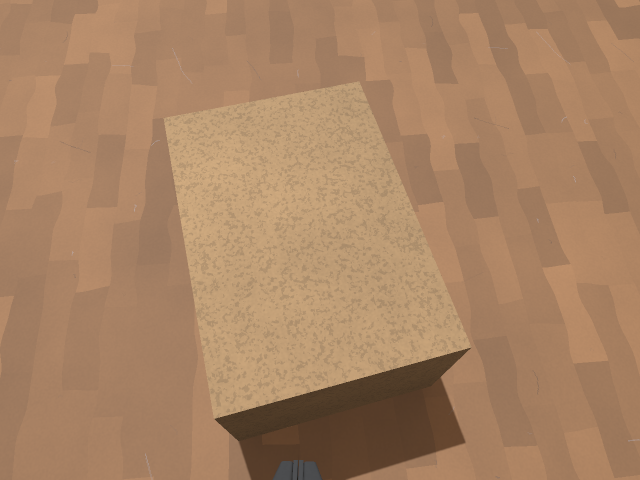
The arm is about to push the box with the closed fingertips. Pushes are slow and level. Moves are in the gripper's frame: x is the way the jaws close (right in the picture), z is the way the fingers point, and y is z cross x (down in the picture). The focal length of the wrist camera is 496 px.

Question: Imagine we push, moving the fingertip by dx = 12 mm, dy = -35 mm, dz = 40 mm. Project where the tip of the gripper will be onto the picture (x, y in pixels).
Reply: [347, 271]

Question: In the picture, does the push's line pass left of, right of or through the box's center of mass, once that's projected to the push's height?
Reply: Right of it

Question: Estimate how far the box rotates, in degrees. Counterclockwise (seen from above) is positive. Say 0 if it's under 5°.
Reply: 14
